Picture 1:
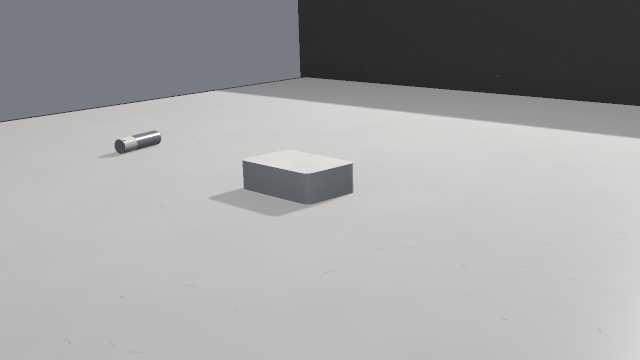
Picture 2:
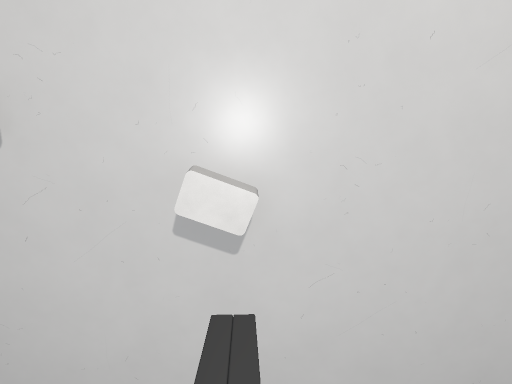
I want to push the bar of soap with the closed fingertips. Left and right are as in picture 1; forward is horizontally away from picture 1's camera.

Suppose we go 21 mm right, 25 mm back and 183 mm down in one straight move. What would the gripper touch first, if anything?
Nothing
